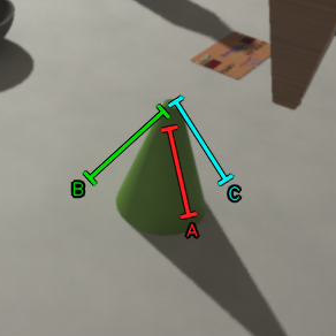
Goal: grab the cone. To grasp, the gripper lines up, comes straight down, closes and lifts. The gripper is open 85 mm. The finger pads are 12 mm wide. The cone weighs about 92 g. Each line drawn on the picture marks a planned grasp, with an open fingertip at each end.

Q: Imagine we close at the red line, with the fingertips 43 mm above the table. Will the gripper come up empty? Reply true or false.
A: false
